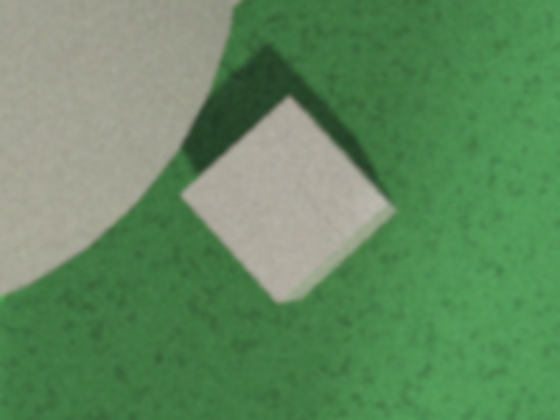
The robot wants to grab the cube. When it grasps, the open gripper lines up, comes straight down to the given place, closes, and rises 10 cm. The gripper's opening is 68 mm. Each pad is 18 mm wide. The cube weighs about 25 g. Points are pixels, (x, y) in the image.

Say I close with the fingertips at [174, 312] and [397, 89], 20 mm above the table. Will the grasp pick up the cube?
Yes.
